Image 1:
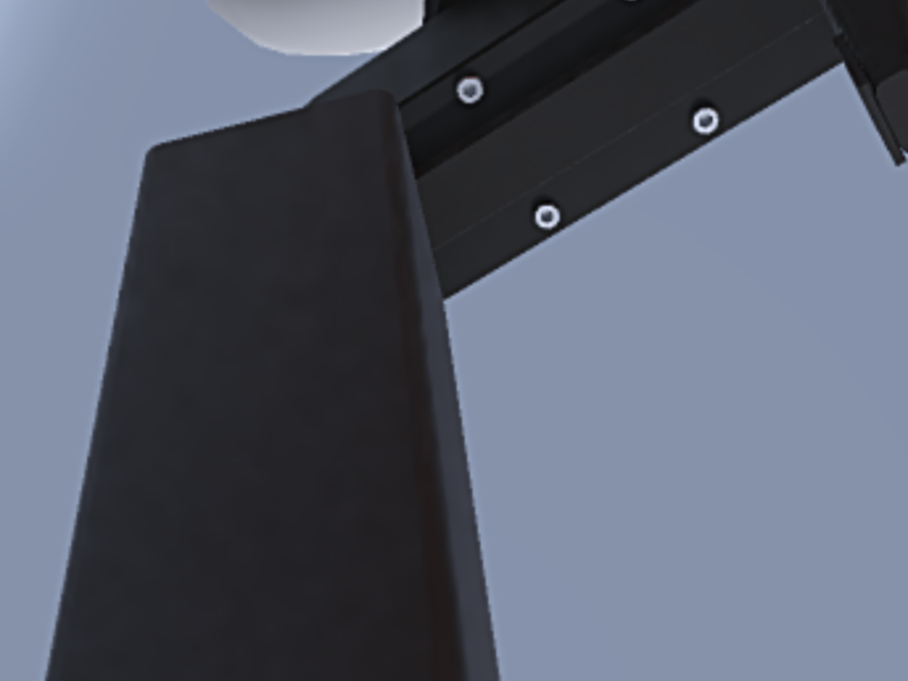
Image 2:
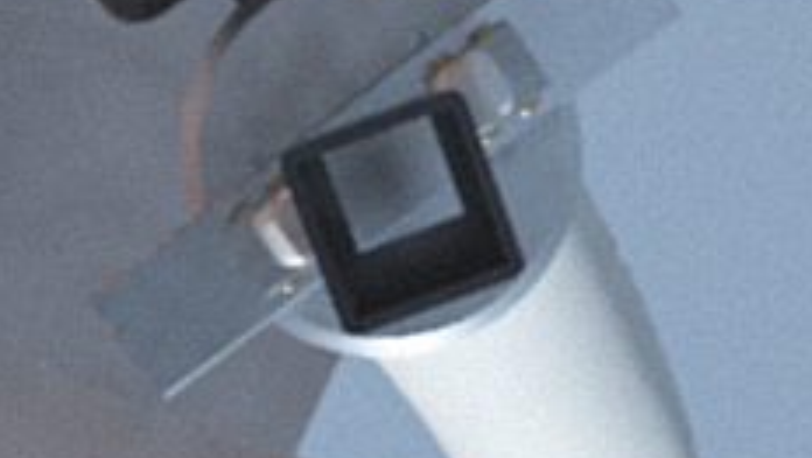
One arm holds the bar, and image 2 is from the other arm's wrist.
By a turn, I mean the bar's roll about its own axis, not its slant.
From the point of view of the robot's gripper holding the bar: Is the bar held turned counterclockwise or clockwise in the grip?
Counterclockwise
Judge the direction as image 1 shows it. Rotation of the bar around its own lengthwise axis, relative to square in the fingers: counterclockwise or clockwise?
Counterclockwise
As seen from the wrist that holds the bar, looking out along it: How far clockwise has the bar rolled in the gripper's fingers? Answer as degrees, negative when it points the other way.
-16
